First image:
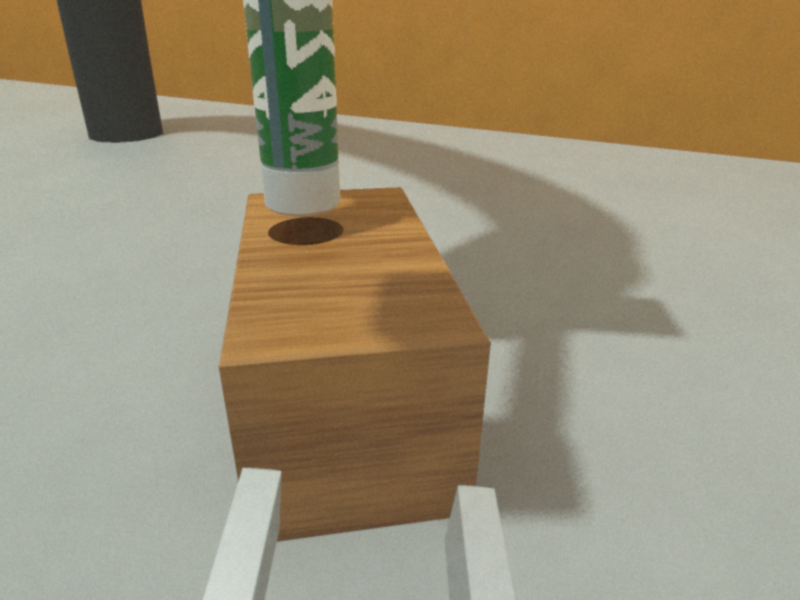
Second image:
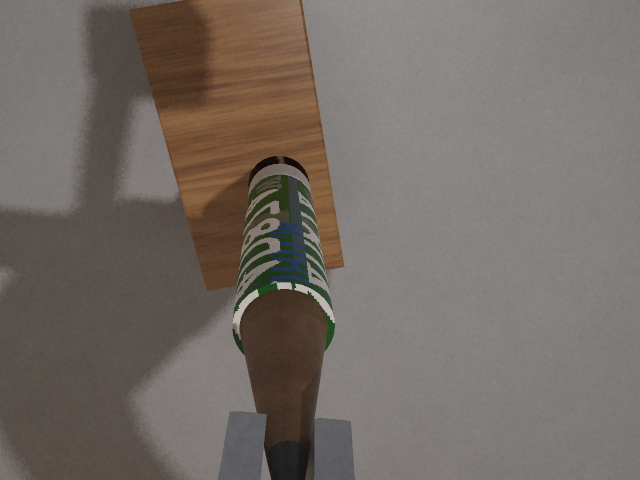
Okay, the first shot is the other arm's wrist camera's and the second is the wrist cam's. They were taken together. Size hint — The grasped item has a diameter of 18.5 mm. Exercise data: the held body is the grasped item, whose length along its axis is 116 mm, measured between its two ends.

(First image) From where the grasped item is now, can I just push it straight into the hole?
Yes. It's lined up and straight, so push it straight in.
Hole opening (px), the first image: [306, 230]
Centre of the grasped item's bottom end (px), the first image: [303, 204]
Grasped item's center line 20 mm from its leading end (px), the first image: [297, 121]
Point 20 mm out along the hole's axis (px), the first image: [300, 151]
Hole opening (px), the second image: [278, 185]
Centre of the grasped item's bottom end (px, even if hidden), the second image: [279, 192]
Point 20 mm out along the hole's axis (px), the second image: [279, 208]
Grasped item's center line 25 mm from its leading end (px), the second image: [280, 223]
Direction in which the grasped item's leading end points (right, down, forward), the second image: [-0.07, -0.40, 0.91]
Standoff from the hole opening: 6.9 mm
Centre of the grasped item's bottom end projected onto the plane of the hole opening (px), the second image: [279, 185]
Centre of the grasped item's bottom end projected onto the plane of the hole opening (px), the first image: [305, 230]
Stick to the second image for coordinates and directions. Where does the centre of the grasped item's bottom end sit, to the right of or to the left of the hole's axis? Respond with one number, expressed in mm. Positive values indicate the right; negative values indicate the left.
0.3
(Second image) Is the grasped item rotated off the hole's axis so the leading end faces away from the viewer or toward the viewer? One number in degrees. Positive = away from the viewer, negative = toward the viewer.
0
